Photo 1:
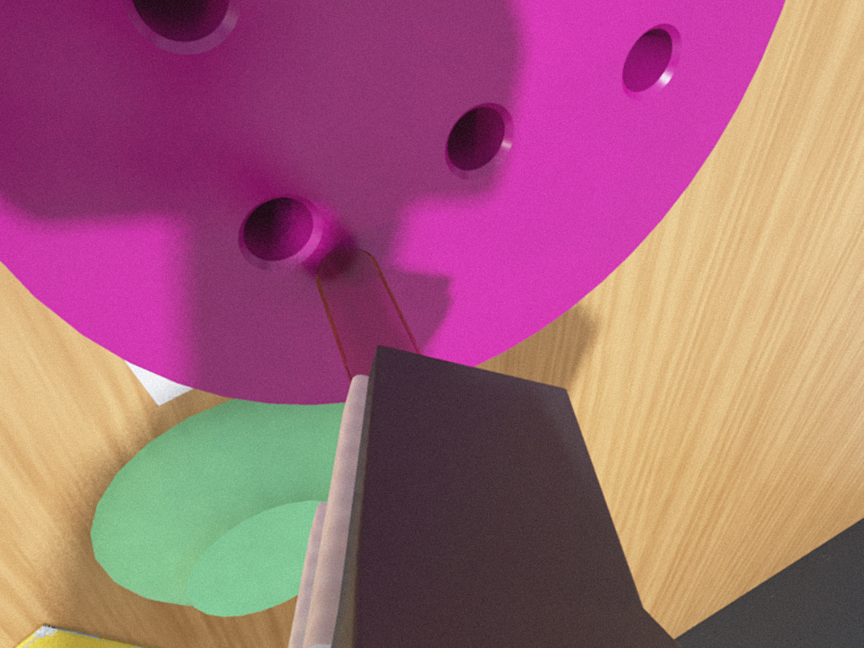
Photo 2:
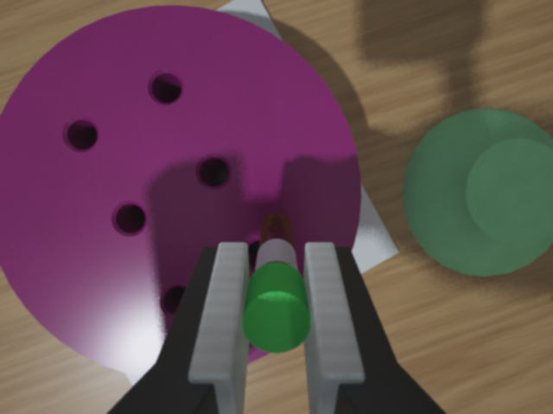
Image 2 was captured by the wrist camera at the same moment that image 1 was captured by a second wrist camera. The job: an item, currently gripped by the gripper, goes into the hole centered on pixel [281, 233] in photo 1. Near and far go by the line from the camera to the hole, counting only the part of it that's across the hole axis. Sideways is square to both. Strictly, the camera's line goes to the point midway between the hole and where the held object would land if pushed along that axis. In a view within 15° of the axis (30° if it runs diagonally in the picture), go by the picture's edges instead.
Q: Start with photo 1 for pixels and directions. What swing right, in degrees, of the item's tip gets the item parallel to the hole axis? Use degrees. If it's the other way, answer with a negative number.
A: -8

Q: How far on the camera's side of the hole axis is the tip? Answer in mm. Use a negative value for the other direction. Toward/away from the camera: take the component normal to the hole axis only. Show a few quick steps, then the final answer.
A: Tip at (346, 273), hole at (281, 233)
Gap along the axis ≈ 2.3 mm
Pushed straight in, it lands at (340, 265)
Its miss has a component of 59.6 px away from the camera
Scale that way ≈ 5.13 px/mm
Offset = 59.6 / 5.13 = 11.6 mm
Final answer: -11.6

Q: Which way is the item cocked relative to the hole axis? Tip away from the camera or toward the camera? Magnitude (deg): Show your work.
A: If it were straight, the item would be seen about 42° from end-on
It's seen about 33° from end-on
Its back end leans 42 - 33 = 9° toward the camera, so its tip points away from the camera
Final answer: away, 9°
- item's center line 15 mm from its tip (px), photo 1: (369, 326)
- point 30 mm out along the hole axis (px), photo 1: (366, 359)
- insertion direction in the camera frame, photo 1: [-0.48, -0.59, 0.65]
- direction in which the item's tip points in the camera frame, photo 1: [-0.30, -0.57, 0.76]
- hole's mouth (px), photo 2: (260, 255)
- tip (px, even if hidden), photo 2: (276, 225)
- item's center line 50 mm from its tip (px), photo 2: (276, 291)
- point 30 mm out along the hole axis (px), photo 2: (258, 273)
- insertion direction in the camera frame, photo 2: [-0.02, -0.02, 1.00]
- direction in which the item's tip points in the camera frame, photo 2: [0.00, -0.23, 0.97]
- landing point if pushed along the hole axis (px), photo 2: (276, 224)

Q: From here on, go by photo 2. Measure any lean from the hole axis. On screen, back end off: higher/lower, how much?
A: Lower, 12°

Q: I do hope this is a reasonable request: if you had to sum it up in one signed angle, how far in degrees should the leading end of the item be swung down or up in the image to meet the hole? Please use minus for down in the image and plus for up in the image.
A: -12°
